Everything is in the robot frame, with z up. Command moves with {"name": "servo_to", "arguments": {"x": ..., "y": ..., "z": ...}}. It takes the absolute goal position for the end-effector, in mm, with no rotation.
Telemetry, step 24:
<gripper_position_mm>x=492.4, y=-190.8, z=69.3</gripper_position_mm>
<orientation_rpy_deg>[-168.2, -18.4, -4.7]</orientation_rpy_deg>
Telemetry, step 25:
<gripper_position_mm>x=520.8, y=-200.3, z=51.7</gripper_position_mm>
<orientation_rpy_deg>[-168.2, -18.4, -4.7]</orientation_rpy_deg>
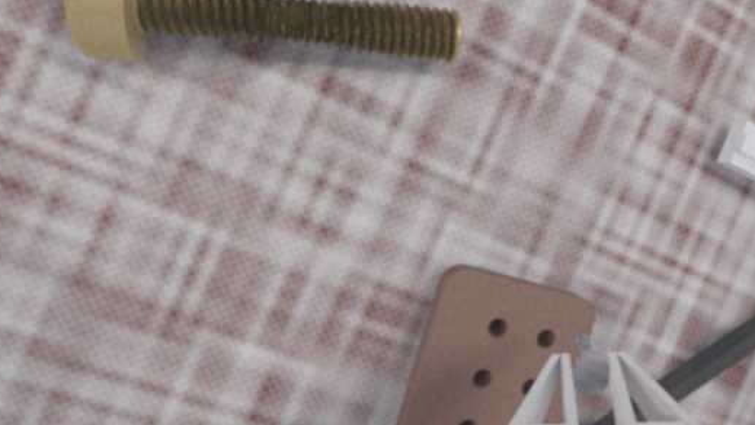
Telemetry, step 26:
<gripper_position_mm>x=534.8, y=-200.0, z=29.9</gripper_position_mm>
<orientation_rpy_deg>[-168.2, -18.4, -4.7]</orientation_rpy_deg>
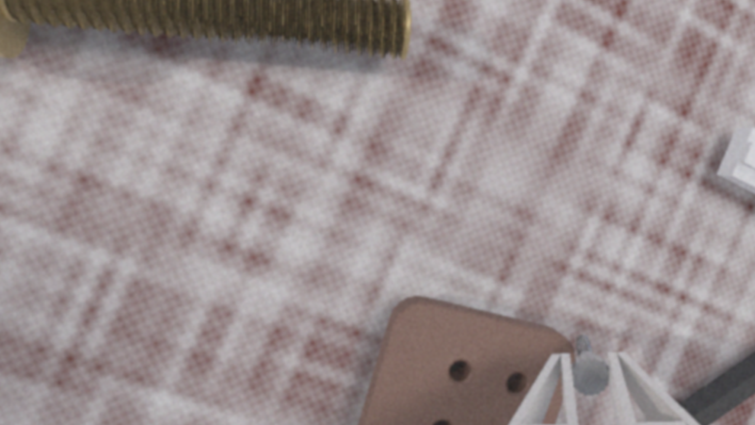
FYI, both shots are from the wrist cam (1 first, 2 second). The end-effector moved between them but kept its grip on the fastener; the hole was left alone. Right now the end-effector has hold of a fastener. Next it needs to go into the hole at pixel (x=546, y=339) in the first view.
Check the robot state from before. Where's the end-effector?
x=534.8, y=-200.0, z=29.9
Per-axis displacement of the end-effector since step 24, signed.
x=42.4, y=-9.2, z=-39.4
